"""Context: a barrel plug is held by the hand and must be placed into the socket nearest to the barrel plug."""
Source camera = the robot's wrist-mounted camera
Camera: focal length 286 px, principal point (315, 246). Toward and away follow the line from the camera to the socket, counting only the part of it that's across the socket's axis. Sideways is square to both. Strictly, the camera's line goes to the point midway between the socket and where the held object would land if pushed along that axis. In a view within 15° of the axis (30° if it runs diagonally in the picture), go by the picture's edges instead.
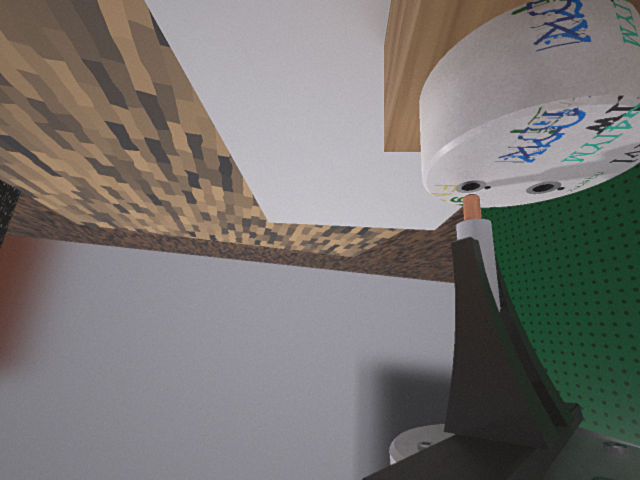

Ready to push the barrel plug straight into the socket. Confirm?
Yes. It's lined up and straight, so guide it straight in.
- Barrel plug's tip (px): (470, 196)
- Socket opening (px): (470, 186)
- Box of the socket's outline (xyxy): [461, 182, 480, 190]
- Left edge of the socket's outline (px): (461, 188)
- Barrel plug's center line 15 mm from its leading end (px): (474, 235)
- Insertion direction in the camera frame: [0.06, -0.96, 0.26]
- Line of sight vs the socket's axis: 64.8 degrees
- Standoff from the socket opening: 3.6 mm
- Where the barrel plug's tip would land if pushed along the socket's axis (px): (470, 187)
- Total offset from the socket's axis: 0.2 mm
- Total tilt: 0.2 degrees
